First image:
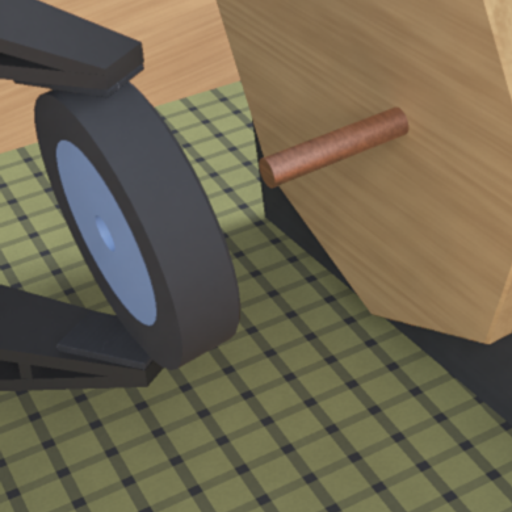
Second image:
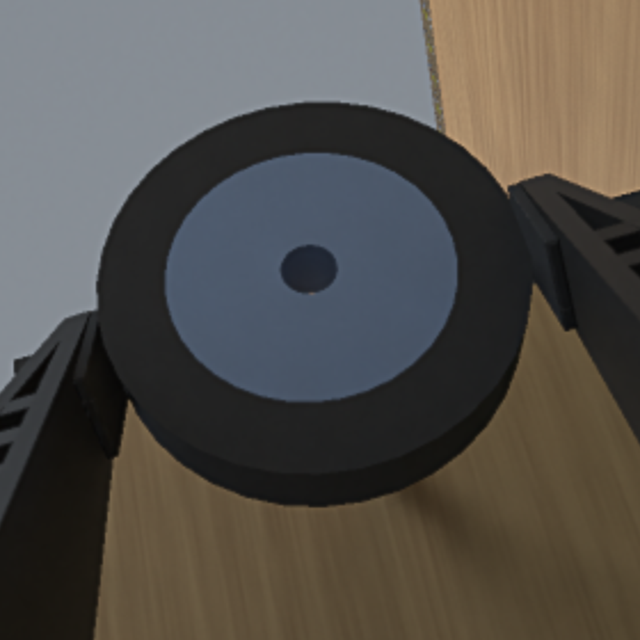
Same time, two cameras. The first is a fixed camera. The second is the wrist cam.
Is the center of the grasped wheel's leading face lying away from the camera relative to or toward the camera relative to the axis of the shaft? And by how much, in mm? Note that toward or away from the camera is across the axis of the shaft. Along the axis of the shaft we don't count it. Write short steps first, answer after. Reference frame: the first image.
The first image: leading end at [164, 203], shaft at [267, 173]
The second image: leading end at [314, 315], shaft at [375, 404]
Let g be the gap along the axis, d the offset away from the first image's camera, and s the offset downward in the first image
s ≈ -1.6 mm
In the first image it looks 18.9 mm out along the axis: 0.93 g + 0.37 d = 18.9
In the second image it looks 13.3 mm out along the axis: 0.4 g - 0.77 d + 0.5 s = 13.3
Solving: g = 22.9 mm, d = -6.4 mm
Answer: toward, 6.4 mm
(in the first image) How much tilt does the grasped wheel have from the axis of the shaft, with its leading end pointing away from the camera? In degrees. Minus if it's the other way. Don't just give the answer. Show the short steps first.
If it were straight, the grasped wheel would be seen about 72° from end-on
It's seen about 75° from end-on
Its tail end leans 75 - 72 = 3° away from the camera, so its leading end points toward the camera
Answer: -3
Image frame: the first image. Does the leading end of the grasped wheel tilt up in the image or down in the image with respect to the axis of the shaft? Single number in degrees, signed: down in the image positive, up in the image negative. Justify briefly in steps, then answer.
Leading end at [164, 203]
10 mm back along its center line: [113, 229]
If it were straight, that would be at [112, 224]
The difference has a component of 5.0 px down in the image
At about 5.68 px/mm, that's 5.0 / 5.68 = 0.9 mm
Its tail end leans asin(0.9 / 10) = 5° that way, so its leading end points up in the image
Answer: -5
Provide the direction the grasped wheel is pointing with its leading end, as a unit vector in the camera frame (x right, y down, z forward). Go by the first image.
[0.79, -0.39, 0.48]
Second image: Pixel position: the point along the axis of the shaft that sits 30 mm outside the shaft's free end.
[350, 310]
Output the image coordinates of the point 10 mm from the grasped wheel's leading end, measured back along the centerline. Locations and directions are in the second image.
[309, 276]
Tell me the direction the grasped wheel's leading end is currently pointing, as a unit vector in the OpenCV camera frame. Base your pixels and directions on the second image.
[0.12, 0.51, 0.85]
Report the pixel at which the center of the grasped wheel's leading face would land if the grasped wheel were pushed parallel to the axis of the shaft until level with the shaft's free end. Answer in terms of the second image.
[337, 385]
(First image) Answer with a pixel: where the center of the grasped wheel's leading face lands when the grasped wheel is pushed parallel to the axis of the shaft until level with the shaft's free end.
[275, 160]
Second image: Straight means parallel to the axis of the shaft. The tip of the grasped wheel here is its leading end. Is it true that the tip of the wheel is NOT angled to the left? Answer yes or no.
no
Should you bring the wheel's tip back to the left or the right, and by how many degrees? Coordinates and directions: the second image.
The right, 6°
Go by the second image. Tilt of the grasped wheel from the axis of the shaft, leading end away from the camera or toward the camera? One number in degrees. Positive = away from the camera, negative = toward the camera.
0
